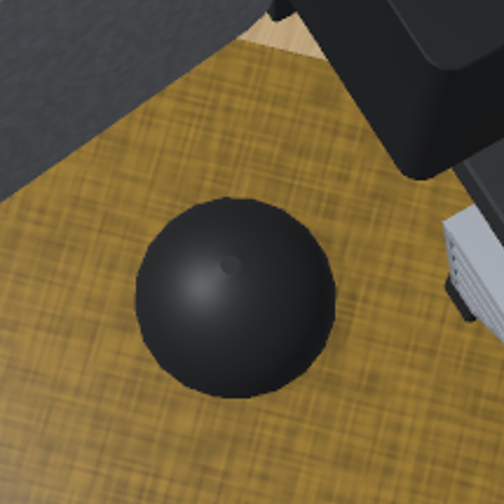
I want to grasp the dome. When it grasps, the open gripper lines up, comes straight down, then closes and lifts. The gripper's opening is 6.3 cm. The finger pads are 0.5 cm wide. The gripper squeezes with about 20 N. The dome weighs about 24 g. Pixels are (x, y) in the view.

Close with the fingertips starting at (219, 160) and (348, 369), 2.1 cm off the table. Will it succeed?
No.
